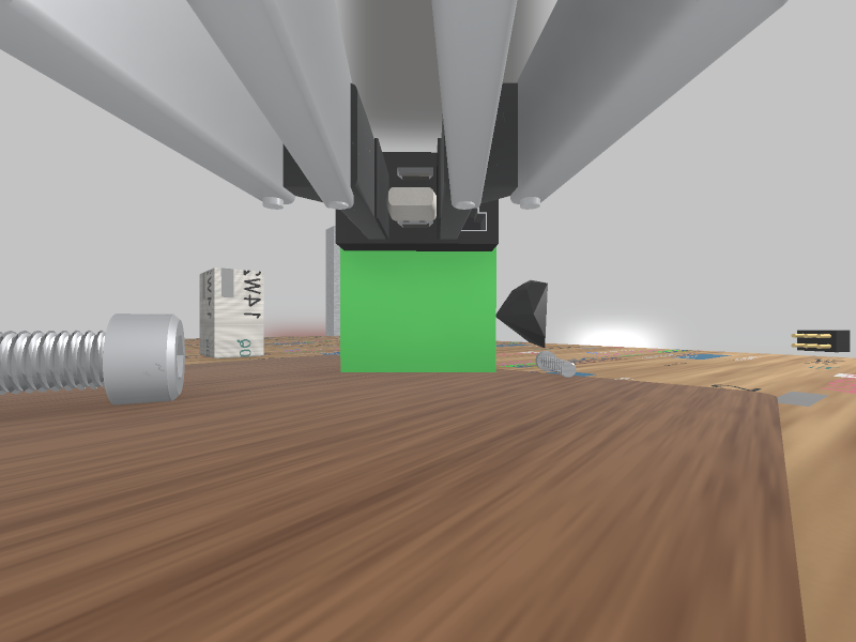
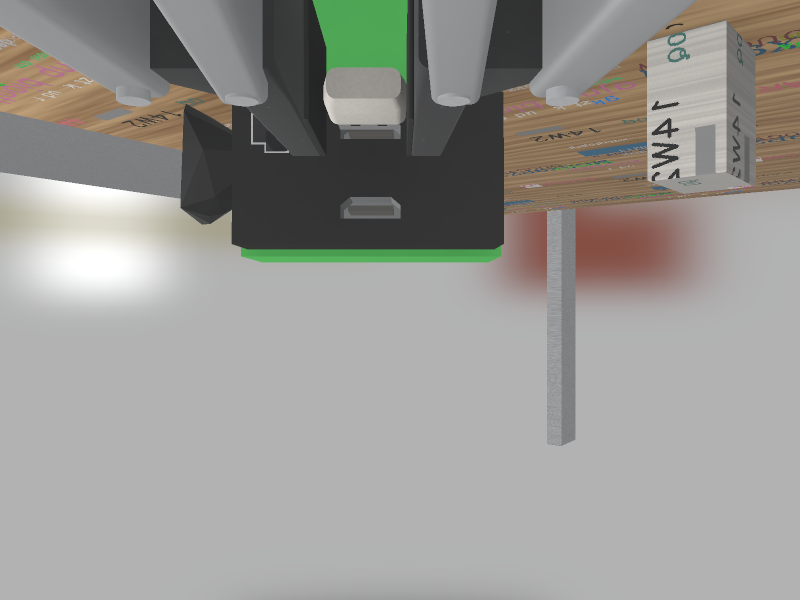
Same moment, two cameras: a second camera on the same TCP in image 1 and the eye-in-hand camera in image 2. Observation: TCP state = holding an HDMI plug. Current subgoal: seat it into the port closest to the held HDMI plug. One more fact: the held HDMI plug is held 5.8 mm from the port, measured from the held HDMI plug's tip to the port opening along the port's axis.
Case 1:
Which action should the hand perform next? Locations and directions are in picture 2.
It's lined up and straight, so slide it straight in.
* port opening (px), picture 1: [415, 221]
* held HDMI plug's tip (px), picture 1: [414, 218]
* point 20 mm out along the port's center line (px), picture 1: [413, 206]
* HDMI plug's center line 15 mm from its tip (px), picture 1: [412, 207]
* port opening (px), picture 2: [370, 128]
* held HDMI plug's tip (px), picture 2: [369, 120]
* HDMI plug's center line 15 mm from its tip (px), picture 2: [366, 101]
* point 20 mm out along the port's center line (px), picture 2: [365, 103]
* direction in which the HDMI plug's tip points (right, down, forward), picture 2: [0.00, 0.00, 1.00]
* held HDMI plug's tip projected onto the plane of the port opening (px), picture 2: [371, 127]
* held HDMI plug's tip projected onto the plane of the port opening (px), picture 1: [415, 222]
